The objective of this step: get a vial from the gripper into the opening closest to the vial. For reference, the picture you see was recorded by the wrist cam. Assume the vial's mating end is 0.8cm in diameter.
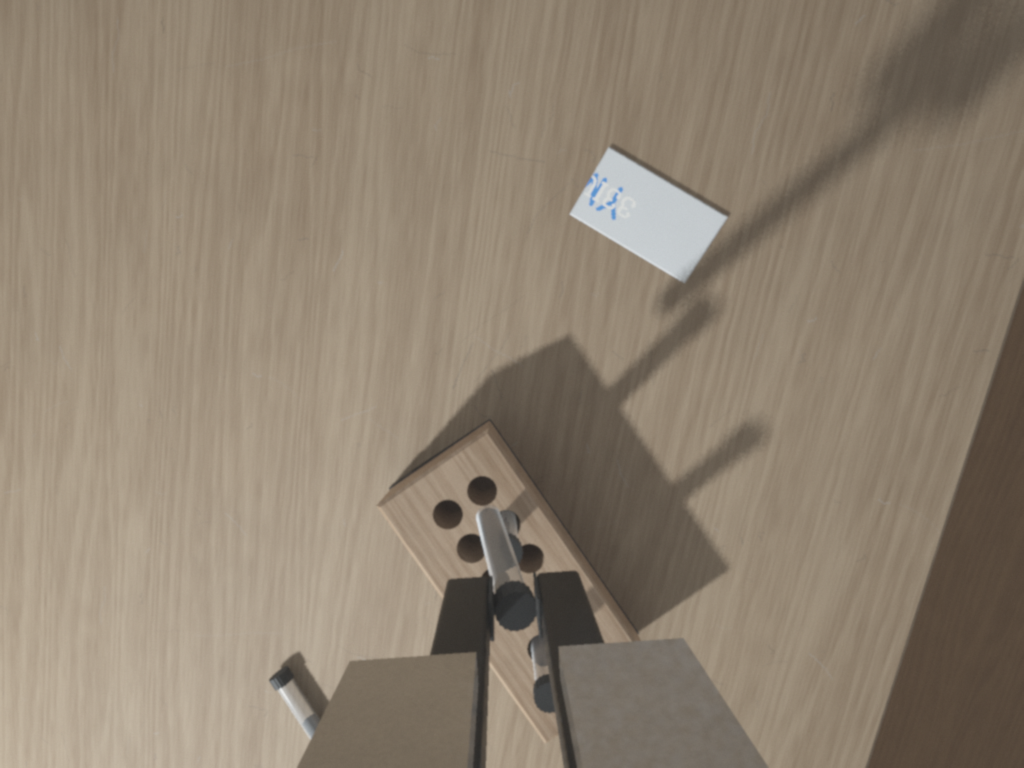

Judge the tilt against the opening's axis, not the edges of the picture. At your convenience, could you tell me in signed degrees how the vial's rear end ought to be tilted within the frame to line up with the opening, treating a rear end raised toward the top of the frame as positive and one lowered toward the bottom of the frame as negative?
+7°
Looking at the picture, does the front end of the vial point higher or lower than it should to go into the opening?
higher
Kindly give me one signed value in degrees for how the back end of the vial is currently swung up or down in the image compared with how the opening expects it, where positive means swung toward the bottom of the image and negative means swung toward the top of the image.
+7°
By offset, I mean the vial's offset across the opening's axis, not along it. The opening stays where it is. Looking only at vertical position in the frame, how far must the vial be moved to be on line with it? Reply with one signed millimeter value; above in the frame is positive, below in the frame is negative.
+2.7 mm
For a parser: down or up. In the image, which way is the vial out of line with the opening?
down
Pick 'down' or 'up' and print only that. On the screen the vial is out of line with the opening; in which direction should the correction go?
up
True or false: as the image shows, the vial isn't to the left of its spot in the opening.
True
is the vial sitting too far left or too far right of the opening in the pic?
too far right
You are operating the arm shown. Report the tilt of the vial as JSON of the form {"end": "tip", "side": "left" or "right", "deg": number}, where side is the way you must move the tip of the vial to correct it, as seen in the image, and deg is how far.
{"end": "tip", "side": "right", "deg": 7}
